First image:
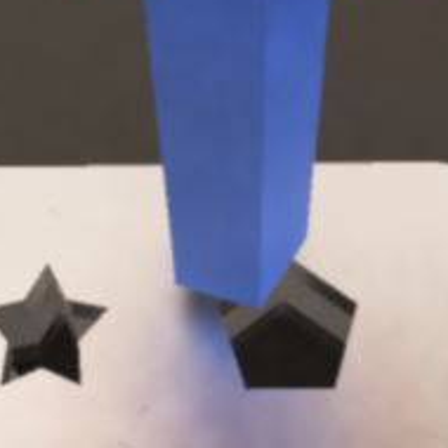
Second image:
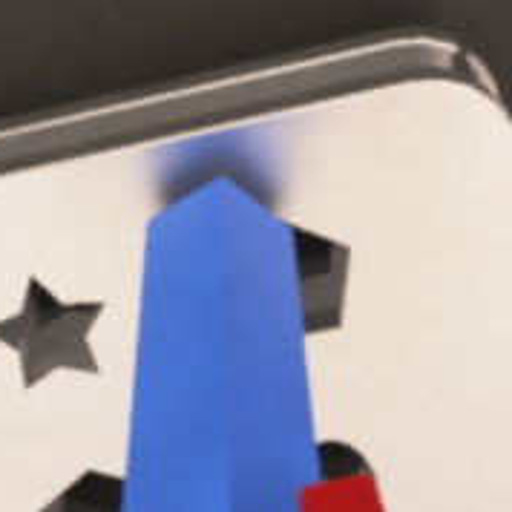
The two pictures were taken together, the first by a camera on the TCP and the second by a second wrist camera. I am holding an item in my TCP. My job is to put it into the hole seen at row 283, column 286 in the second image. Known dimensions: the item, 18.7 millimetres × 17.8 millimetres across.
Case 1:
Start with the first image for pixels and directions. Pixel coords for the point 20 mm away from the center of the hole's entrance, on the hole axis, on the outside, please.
[292, 276]
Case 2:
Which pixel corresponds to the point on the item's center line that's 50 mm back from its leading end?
[231, 77]
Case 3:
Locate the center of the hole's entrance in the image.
[288, 327]
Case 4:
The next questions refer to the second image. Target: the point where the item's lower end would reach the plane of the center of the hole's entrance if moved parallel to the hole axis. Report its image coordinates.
[217, 228]
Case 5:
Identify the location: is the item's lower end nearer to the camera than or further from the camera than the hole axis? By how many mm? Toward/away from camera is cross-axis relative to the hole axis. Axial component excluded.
Nearer, 8.3 mm
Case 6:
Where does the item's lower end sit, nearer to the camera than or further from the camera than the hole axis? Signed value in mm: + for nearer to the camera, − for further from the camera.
+8.3
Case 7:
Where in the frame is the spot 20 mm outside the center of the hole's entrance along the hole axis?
[292, 346]
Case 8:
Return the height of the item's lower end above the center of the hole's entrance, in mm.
5.8 mm
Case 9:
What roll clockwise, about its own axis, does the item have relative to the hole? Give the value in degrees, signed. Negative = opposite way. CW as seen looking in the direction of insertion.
+17
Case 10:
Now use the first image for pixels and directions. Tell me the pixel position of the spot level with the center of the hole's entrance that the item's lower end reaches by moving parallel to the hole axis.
[234, 256]
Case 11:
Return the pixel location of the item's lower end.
[234, 241]
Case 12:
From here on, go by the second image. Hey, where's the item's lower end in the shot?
[217, 245]
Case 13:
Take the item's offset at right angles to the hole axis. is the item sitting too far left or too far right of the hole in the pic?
too far left
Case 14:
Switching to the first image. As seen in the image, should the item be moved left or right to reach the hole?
Right
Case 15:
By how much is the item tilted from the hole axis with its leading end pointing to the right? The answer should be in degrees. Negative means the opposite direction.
0
